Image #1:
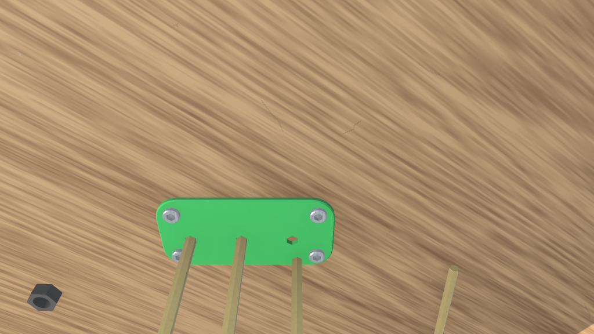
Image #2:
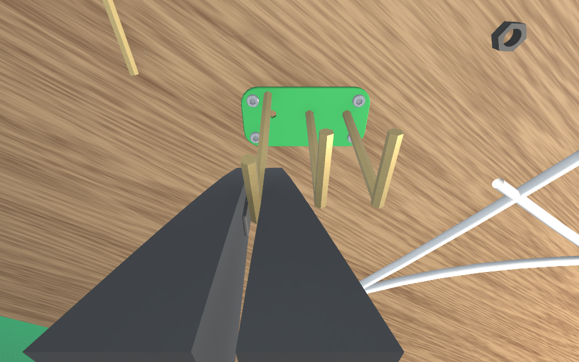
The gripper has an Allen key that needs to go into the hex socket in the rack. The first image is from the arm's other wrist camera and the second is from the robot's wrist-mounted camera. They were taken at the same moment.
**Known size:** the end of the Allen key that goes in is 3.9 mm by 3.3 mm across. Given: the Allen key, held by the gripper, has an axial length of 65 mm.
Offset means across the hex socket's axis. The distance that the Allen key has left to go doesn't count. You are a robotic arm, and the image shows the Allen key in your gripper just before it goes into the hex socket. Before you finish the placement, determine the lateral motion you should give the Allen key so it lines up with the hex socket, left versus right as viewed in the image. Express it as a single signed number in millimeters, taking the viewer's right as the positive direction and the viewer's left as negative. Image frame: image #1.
-2 mm
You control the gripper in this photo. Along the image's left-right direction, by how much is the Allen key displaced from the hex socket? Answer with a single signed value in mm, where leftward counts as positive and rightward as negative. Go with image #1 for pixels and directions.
-2 mm
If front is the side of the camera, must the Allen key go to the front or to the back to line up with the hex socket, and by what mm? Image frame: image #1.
To the front, 9 mm.
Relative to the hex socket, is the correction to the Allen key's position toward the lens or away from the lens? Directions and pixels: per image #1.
Toward the lens
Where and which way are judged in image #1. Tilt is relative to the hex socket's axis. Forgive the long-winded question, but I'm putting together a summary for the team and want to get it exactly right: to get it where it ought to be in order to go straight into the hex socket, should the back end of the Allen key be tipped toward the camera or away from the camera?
Away
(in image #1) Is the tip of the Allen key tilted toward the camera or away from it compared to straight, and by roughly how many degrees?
Away from the camera, 11°
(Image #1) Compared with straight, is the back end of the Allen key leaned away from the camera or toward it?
Toward the camera
